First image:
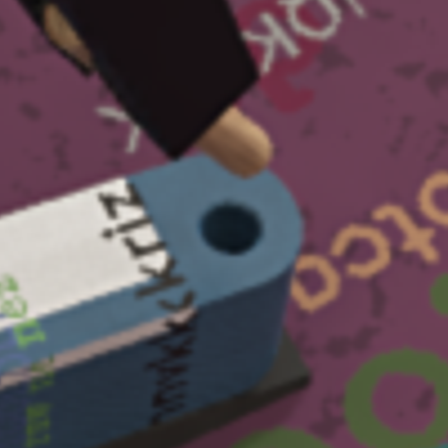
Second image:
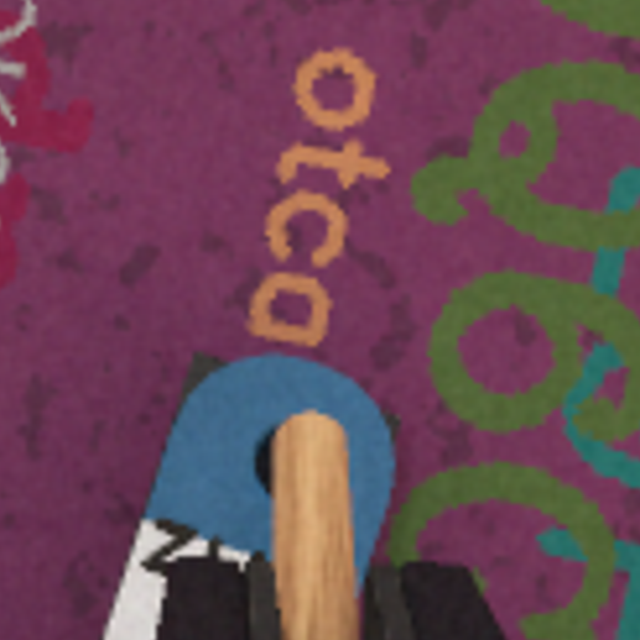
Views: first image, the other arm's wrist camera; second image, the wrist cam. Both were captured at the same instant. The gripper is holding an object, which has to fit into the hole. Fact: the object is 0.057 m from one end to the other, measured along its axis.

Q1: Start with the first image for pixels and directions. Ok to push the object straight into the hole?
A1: Not yet. Tilt the object's back end 22 degrees to the right and 26 degrees away from the viewer, pivoting on its tip. Shift the object 0.6 mm to the left. Then guide it straight in.
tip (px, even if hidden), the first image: (248, 154)
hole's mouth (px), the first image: (231, 227)
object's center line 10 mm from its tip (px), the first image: (222, 133)
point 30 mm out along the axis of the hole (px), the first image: (256, 81)
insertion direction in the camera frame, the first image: [-0.13, 0.45, 0.89]
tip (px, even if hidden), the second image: (309, 441)
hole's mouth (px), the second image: (296, 463)
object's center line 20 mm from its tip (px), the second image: (314, 556)
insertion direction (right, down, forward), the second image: [0.04, 0.08, 1.00]
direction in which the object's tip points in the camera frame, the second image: [0.08, -0.49, 0.87]
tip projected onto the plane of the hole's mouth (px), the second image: (298, 455)
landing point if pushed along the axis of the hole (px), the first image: (236, 225)
